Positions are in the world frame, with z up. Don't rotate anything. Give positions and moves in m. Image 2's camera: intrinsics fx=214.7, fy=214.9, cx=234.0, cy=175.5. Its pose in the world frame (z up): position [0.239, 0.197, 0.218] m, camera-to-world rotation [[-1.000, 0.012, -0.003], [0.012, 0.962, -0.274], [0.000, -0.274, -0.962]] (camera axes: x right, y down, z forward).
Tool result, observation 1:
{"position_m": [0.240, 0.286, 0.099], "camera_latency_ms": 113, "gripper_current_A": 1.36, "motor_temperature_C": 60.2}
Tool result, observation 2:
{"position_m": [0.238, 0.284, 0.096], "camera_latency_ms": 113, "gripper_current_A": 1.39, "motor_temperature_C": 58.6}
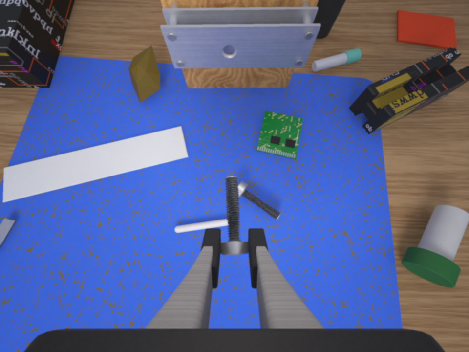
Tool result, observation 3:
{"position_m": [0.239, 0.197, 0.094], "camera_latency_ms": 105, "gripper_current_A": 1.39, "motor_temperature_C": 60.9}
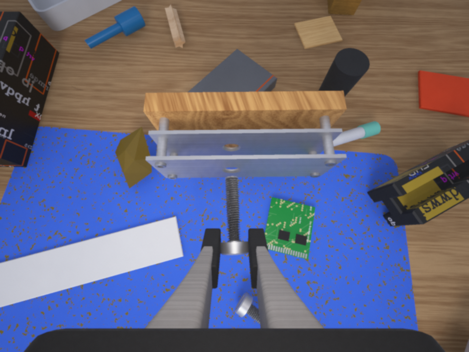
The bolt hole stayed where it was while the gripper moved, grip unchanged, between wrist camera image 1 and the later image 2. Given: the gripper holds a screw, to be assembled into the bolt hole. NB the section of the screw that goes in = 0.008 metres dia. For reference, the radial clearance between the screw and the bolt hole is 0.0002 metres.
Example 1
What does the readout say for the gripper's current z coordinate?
0.094
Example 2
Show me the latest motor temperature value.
60.9 C
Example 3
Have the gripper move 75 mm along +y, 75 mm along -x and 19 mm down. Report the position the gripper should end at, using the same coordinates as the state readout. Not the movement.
[0.164, 0.272, 0.075]
